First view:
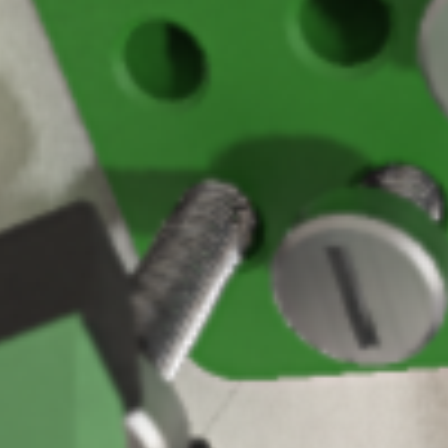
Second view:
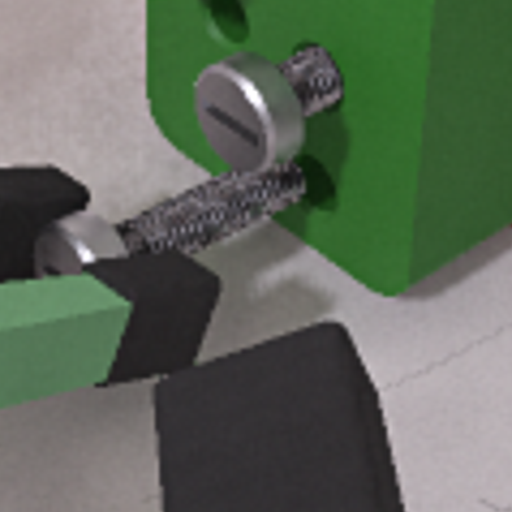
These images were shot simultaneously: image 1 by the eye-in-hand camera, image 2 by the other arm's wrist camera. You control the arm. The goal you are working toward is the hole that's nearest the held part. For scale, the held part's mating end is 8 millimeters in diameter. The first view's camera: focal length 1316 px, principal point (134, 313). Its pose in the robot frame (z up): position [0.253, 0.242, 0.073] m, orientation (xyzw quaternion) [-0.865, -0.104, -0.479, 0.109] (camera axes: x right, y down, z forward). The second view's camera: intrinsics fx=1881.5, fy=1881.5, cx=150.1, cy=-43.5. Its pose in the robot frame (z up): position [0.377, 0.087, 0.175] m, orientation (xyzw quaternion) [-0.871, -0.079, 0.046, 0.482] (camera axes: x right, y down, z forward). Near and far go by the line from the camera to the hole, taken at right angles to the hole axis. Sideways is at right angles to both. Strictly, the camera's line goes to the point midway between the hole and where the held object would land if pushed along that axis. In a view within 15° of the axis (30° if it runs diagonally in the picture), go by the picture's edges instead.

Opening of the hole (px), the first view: (222, 231)
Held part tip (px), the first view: (217, 214)
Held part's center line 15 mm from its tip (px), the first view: (168, 297)
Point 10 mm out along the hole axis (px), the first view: (186, 285)
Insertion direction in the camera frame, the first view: [0.39, -0.55, 0.74]
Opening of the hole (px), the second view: (311, 186)
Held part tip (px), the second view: (285, 174)
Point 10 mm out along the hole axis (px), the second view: (257, 217)
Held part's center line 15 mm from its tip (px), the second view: (203, 215)
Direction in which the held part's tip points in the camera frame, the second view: [0.77, -0.29, 0.57]
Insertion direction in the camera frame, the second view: [0.77, -0.34, 0.54]
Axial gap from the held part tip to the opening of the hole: 2 mm
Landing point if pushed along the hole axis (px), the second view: (296, 168)
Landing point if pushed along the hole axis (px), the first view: (224, 204)
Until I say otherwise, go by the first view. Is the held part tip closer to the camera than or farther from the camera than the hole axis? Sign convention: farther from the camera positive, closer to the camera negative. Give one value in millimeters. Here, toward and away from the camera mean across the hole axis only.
-3
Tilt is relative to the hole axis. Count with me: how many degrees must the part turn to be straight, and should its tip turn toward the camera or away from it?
2 degrees, toward the camera.
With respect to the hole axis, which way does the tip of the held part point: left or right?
Left
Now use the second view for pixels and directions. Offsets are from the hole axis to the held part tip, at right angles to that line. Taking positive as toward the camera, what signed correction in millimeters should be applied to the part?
+1 mm
